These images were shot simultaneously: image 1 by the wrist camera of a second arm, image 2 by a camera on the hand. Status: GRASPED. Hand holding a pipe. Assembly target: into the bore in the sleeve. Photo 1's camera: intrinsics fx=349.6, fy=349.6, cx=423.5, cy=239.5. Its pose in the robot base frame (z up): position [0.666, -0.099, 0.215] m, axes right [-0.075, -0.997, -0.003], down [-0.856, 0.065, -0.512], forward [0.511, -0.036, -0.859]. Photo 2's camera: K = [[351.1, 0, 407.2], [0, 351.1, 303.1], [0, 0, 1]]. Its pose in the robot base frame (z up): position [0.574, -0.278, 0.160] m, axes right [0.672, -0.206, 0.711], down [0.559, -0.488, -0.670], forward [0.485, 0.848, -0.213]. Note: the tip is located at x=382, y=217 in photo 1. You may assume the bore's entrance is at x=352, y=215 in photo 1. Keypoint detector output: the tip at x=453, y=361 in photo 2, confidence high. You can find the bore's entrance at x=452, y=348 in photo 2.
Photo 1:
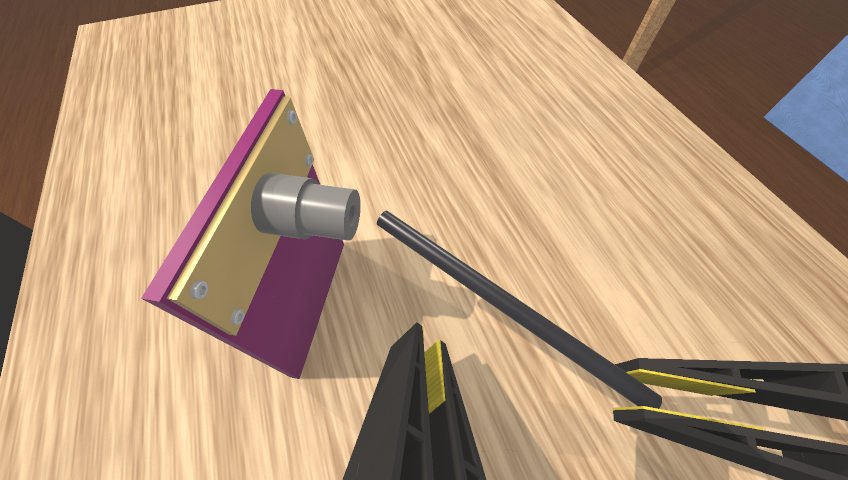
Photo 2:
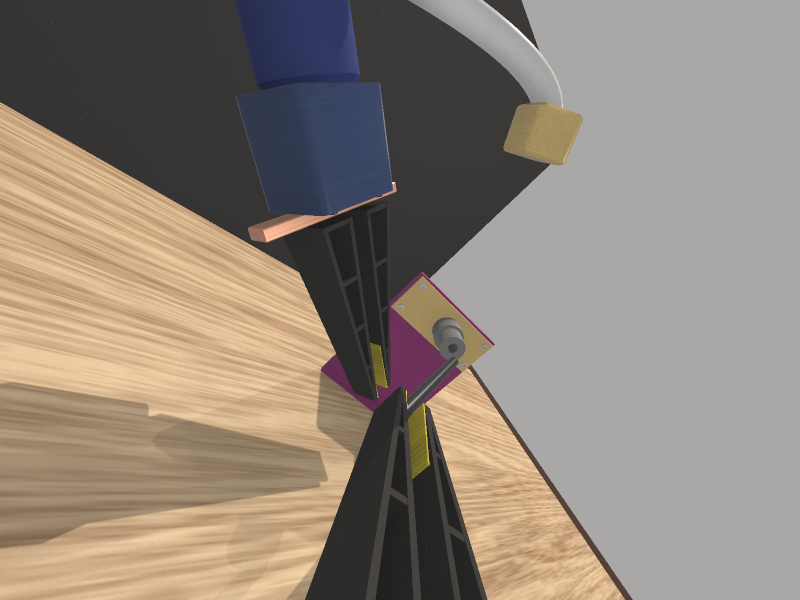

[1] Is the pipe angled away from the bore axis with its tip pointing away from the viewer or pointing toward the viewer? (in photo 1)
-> Away
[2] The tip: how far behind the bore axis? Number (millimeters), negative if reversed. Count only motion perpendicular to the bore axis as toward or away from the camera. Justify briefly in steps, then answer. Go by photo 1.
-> Photo 1: tip at x=382, y=217, bore at x=352, y=215
Photo 2: tip at x=453, y=361, bore at x=452, y=348
Let g be the gap along the axis, d the offset away from photo 1's camera, and s the offset downward in photo 1
s ≈ -0.5 mm
In photo 1 it looks 11.5 mm out along the axis: 0.96 g + 0.29 d = 11.5
In photo 2 it looks 8.9 mm out along the axis: 0.48 g + 0.75 d - 0.46 s = 8.9
Solving: g = 10.5 mm, d = 4.8 mm
Answer: 4.8
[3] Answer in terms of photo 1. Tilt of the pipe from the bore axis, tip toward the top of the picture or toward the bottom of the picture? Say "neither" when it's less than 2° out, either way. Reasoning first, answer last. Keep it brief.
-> Tip at x=382, y=217
50 mm back along its center line: x=489, y=291
If it were straight, that would be at x=509, y=235
The difference has a component of 56.0 px toward the bottom of the picture
At about 2.67 px/mm, that's 56.0 / 2.67 = 21.0 mm
Its rear end leans asin(21.0 / 50) = 25° that way, so its tip points toward the top of the picture
Answer: Up
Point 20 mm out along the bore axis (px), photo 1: x=403, y=222
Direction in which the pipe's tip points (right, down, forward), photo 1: [-0.80, -0.55, 0.24]
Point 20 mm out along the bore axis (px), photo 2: x=456, y=361
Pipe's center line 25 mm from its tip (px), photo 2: x=445, y=369
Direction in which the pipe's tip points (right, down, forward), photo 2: [0.34, -0.06, 0.94]
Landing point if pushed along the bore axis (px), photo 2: x=451, y=354
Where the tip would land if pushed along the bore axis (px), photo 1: x=356, y=214
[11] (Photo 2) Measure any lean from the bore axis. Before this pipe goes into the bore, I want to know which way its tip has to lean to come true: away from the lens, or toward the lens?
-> Toward the lens
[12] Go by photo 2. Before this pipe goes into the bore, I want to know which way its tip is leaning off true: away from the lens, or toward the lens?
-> Away from the lens
